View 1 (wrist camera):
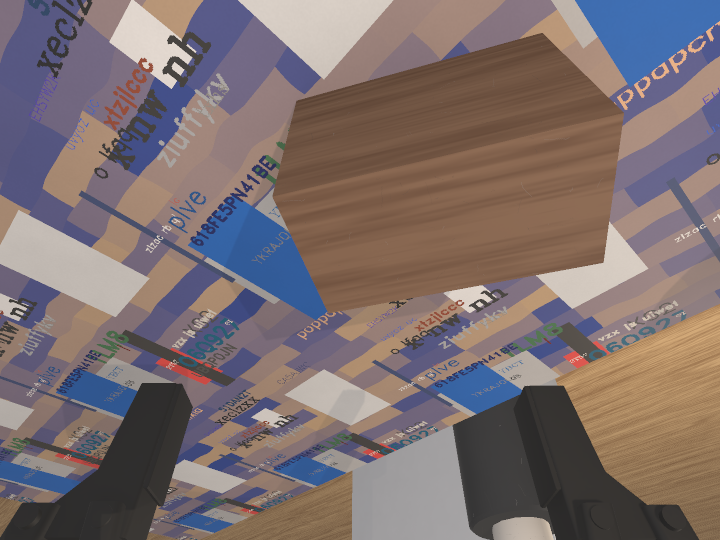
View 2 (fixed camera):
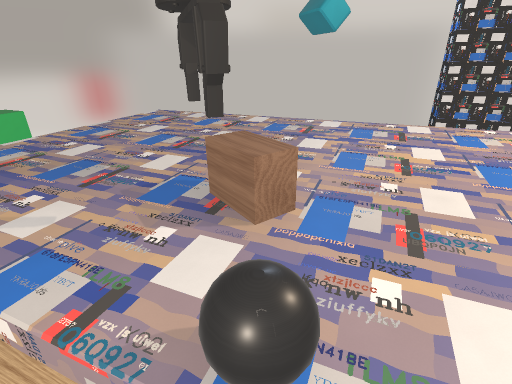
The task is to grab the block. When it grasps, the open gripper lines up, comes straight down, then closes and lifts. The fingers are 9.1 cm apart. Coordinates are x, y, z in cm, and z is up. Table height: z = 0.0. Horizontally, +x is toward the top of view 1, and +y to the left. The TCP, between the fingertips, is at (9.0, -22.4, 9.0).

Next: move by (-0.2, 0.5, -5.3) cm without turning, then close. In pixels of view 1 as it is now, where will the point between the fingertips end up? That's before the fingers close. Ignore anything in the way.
(340, 271)

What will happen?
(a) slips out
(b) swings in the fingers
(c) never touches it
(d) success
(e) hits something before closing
a
